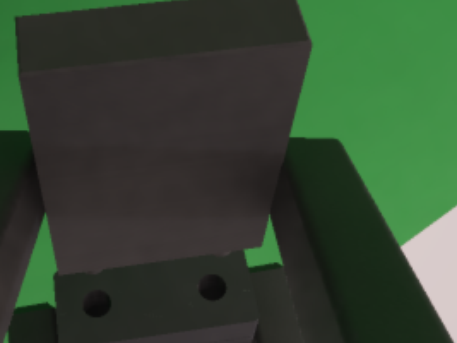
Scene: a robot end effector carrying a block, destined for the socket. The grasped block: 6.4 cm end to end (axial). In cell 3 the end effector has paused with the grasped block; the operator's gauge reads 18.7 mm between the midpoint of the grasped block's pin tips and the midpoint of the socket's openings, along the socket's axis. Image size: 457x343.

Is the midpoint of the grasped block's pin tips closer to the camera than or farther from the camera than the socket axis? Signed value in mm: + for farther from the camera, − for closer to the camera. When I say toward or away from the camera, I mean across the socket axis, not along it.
-0.1
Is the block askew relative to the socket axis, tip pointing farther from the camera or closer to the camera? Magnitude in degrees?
0°
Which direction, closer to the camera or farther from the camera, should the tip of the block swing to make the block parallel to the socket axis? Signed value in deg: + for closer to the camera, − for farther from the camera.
0
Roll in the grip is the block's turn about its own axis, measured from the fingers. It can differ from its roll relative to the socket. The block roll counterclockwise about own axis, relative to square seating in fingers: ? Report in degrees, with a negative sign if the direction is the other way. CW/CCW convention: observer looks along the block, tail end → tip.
10
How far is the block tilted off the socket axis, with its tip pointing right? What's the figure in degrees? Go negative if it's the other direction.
0
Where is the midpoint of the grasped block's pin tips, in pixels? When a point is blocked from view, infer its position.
(156, 254)
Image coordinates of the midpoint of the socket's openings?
(155, 295)
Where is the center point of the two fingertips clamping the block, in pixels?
(158, 173)
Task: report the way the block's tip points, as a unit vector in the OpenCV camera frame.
[-0.02, 0.61, 0.79]
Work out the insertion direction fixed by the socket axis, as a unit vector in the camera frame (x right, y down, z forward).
[-0.02, 0.62, 0.79]
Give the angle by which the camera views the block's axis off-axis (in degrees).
25°
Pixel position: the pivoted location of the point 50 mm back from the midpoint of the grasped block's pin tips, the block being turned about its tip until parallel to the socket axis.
(161, 92)
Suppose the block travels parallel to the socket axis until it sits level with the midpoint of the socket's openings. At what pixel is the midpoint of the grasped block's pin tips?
(155, 295)
